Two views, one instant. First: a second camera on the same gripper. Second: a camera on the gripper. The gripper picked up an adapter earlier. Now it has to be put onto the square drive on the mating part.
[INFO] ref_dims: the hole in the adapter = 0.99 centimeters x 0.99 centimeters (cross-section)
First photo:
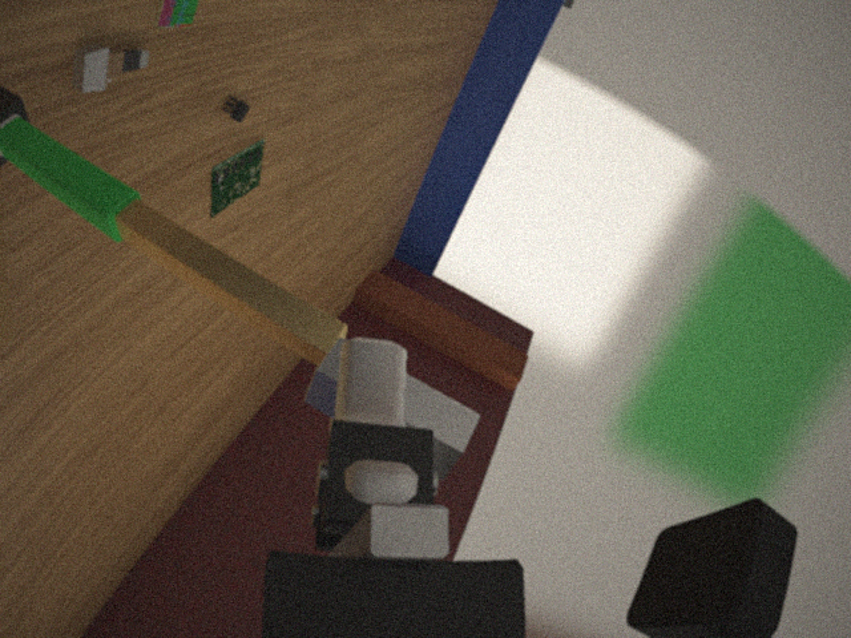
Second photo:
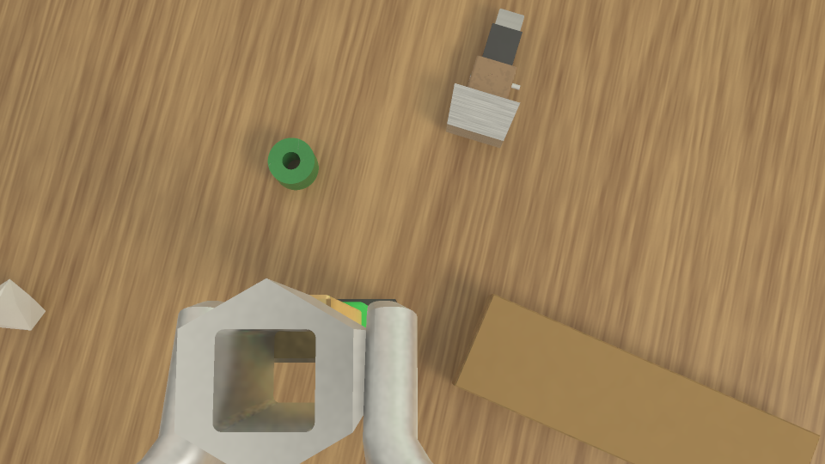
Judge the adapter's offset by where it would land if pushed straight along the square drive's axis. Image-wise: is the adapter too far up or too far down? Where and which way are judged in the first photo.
Too far down
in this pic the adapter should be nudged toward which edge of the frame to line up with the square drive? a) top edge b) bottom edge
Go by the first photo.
a
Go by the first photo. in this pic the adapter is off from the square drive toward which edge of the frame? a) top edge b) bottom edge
b
